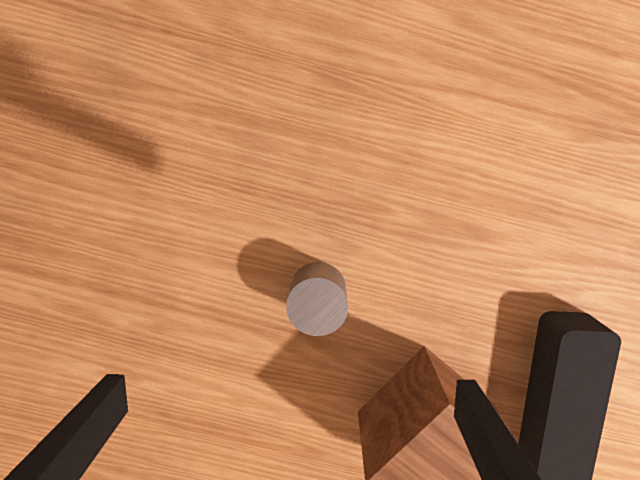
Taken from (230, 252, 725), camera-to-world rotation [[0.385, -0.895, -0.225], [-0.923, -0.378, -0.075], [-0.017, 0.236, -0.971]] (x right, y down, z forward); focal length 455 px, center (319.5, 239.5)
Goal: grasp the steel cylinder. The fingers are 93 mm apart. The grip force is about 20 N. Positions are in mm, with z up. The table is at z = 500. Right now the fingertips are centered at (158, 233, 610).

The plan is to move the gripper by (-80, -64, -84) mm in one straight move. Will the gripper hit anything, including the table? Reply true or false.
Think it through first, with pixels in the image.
Path of the gripper's tip: (289, 395) to (361, 474)
Height above the table: 110 mm to 27 mm
After 91 mm, a finger hits the cube at (455, 449).
Answer: true

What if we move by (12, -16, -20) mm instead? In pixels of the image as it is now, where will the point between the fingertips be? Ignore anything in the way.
(356, 348)

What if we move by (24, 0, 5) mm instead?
(322, 331)
